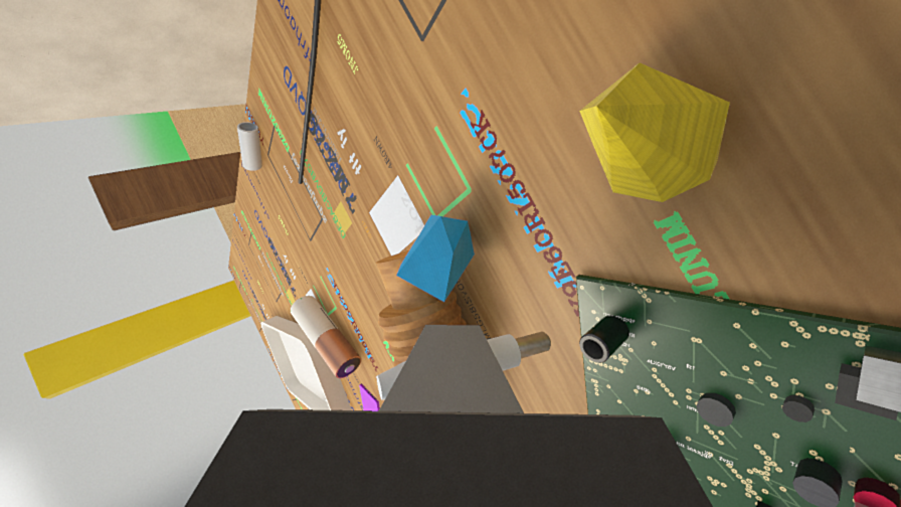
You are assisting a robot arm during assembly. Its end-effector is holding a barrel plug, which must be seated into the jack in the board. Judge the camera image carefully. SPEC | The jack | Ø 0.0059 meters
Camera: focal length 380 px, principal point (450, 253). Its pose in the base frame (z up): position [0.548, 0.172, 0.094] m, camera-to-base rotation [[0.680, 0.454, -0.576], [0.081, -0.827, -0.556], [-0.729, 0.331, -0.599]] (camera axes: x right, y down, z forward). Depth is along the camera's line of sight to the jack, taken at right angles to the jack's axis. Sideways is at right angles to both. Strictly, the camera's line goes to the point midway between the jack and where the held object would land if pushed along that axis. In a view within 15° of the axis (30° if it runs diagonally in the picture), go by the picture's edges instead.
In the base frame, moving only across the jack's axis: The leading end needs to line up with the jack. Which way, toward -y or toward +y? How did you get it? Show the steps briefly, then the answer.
Move toward the bottom of the picture ≈ 9.3 mm, along [0.94, -0.33, 0.00]
Move away from the viewer ≈ -7.1 mm, along [-0.33, -0.94, 0.00]
y: 9.3 × -0.33 + -7.1 × -0.94 = 3.6 mm
Answer: +y

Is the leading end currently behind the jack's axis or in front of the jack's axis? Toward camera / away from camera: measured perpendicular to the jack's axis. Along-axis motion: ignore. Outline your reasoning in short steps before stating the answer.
Leading end at (547, 340), jack at (593, 349)
Gap along the axis ≈ 3.6 mm
Pushed straight in, it lands at (554, 334)
Its miss has a component of 18.3 px away from the viewer
Scale that way ≈ 2.59 px/mm
Offset = 18.3 / 2.59 = 7.1 mm
Answer: Behind

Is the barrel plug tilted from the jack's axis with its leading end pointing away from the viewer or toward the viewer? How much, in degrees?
9° toward

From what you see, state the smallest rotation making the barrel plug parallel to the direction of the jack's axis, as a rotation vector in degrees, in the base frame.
[-1, 21, 0]

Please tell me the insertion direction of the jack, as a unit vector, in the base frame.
[0.00, 0.00, -1.00]

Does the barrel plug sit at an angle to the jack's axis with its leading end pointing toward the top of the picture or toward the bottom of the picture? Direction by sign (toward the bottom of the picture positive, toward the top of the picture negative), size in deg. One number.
20

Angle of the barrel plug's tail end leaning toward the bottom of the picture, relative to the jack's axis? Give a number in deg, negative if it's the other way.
-20

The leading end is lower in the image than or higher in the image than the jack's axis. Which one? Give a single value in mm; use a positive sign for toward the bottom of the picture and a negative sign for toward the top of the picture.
-9.3
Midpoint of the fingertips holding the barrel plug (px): (452, 352)
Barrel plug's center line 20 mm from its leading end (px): (482, 358)
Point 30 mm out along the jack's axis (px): (522, 416)
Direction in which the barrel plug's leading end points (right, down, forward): [0.93, -0.16, 0.33]
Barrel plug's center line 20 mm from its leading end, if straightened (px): (500, 378)
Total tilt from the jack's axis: 21°
